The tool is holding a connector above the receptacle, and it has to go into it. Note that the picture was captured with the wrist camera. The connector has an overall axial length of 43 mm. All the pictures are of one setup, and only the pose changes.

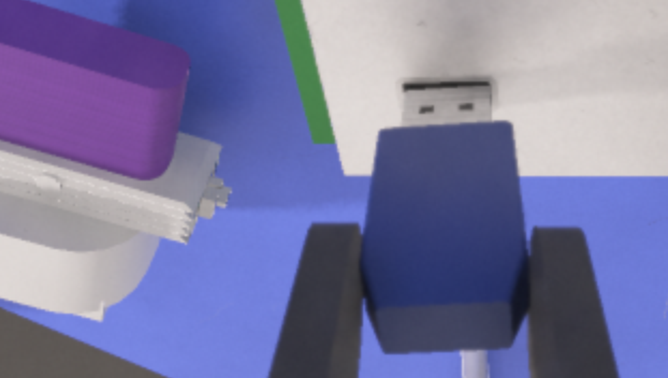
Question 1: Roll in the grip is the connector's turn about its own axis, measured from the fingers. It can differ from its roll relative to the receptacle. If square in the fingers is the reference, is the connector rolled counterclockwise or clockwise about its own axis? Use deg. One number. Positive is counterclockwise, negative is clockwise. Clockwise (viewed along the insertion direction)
+5
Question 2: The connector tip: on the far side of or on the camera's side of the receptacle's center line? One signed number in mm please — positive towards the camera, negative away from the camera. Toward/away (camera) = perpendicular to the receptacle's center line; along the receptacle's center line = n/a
-0.1
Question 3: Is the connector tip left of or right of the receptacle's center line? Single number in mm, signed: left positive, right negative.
-0.2
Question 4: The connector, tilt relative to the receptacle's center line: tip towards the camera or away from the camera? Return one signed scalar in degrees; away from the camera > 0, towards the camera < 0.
+12
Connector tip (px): (447, 101)

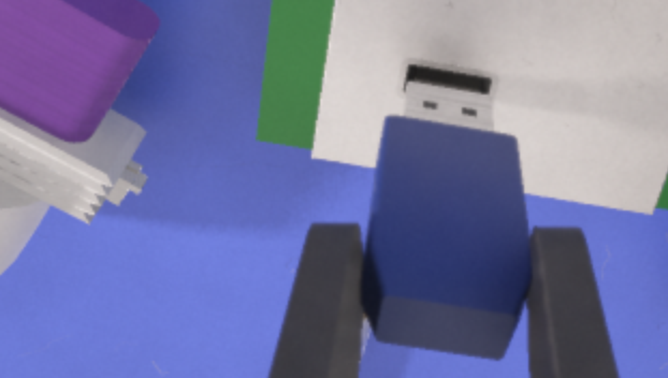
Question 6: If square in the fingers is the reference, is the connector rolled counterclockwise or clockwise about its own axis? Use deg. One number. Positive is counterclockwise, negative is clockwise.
-10
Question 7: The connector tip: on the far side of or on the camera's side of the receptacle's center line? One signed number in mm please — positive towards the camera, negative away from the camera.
+0.2
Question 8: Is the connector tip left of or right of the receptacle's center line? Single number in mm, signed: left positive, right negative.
0.0
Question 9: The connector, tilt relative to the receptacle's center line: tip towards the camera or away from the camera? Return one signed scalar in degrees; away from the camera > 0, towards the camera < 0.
0
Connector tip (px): (446, 101)

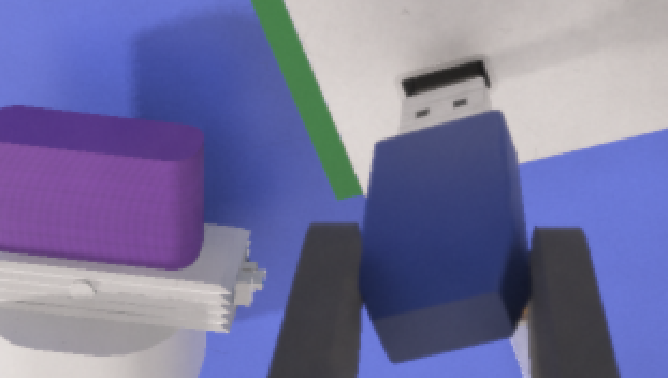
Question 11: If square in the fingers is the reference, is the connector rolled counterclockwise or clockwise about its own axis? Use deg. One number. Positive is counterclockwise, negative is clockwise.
+19
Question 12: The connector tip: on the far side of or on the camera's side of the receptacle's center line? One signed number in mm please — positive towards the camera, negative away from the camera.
0.0
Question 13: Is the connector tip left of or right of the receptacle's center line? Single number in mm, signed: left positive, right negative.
-0.1
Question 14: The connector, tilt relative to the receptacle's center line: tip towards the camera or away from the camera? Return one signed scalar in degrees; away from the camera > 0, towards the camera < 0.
0
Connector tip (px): (446, 100)

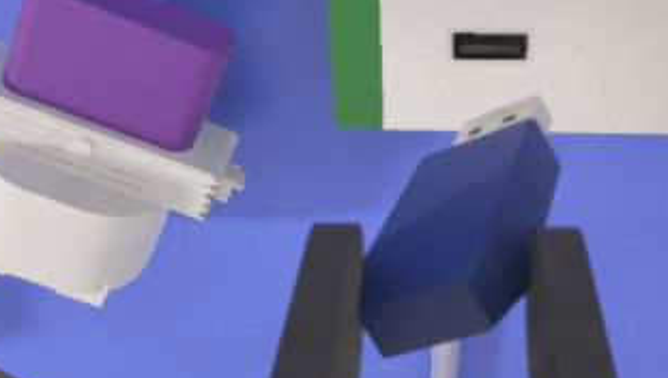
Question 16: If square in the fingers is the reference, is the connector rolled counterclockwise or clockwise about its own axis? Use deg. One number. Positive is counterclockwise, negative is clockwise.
+30
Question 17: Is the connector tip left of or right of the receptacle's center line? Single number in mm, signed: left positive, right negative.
-1.6
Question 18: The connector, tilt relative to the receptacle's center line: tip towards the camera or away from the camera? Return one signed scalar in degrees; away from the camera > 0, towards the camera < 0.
+6
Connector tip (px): (508, 120)

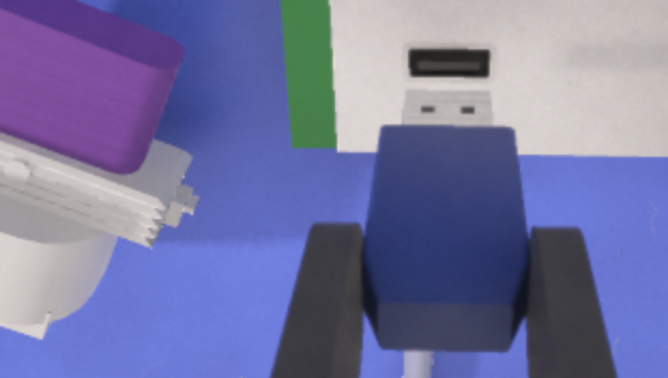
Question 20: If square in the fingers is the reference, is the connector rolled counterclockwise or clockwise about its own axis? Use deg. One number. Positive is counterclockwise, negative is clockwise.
0
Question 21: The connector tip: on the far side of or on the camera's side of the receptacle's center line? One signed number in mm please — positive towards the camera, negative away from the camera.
-0.1
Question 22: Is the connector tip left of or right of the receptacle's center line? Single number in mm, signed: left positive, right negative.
+0.1
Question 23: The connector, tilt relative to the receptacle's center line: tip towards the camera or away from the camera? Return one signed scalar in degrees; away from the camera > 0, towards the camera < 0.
0
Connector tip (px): (447, 103)

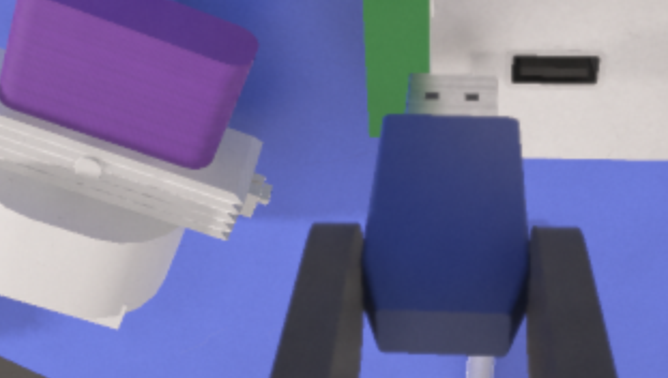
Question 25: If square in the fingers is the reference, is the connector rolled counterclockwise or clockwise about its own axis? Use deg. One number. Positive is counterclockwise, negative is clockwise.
0
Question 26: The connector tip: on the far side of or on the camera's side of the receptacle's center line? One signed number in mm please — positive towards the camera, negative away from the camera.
+1.7
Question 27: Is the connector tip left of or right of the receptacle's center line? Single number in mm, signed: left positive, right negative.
+14.5
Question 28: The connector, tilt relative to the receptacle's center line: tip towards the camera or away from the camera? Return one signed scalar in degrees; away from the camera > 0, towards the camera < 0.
+2
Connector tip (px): (452, 86)

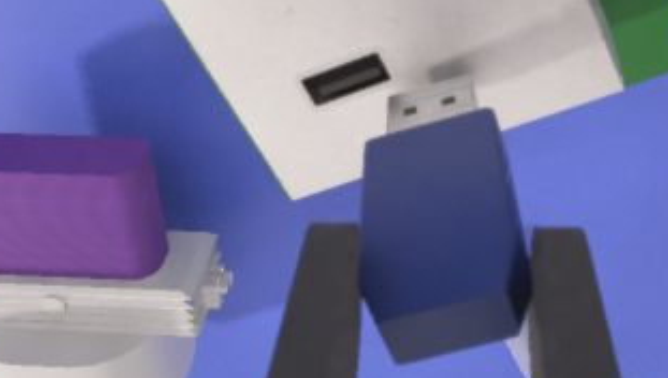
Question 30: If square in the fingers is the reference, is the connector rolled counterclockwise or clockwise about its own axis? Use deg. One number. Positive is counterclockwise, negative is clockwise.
+17
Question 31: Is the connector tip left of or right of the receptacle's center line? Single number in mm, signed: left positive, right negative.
-12.5
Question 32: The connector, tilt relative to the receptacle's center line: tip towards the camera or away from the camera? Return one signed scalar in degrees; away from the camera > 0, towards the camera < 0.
+2
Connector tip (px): (432, 97)

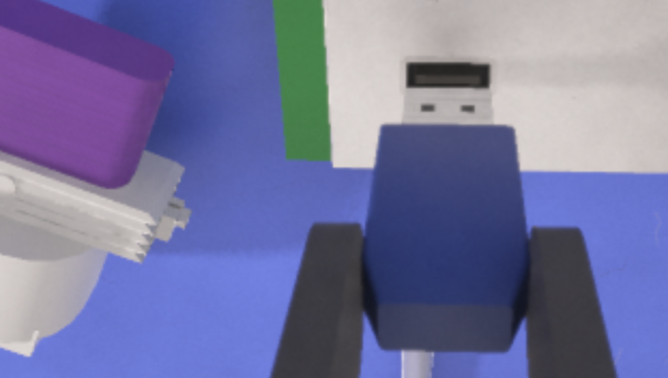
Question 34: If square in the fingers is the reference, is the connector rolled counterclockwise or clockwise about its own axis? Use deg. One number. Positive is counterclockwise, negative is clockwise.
0
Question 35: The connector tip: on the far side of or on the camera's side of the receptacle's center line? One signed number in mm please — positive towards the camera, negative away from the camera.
0.0
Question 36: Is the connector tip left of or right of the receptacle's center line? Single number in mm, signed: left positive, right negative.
0.0
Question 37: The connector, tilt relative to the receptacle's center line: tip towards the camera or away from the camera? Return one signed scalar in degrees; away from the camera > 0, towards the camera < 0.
0
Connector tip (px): (447, 101)
